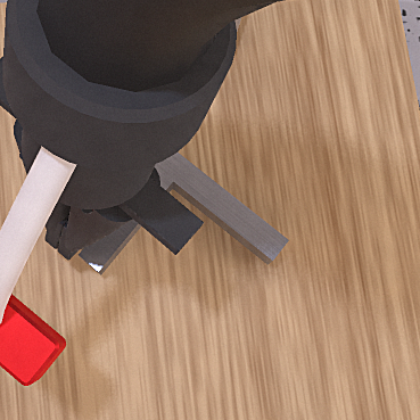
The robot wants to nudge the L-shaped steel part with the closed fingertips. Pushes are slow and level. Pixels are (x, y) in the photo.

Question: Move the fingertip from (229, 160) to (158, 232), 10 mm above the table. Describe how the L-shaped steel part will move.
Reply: It slides along with almost no turn.
